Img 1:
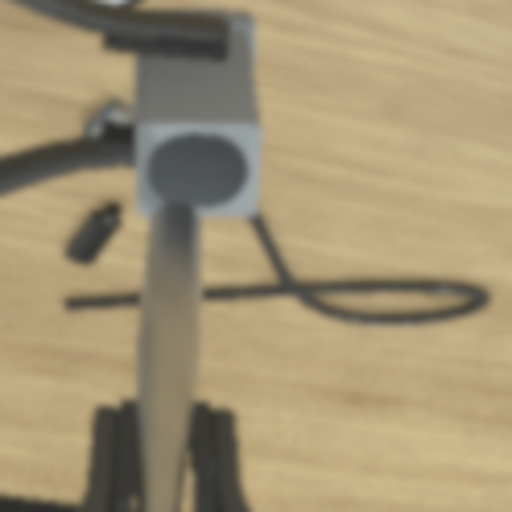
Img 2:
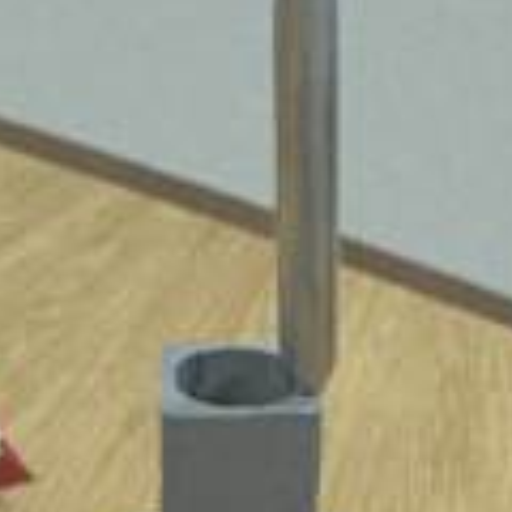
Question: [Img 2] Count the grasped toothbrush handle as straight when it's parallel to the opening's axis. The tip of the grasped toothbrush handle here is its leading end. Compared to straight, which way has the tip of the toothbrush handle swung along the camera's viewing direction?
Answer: Away from the camera
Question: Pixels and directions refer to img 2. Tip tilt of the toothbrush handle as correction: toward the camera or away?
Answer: As correction, the tip should be tilted 2.3° toward the camera.
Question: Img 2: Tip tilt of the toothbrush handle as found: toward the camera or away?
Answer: As found, the tip is tilted 2.3° away from the camera.
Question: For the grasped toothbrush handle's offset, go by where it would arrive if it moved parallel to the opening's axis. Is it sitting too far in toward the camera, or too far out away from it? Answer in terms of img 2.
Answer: Too far in toward the camera
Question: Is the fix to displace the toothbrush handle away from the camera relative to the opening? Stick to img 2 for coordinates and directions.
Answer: Yes
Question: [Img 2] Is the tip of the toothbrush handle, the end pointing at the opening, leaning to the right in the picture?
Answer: Yes
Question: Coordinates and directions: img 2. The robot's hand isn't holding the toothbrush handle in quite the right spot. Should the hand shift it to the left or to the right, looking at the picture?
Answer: It should shift it to the left.
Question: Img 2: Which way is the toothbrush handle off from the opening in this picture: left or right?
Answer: right
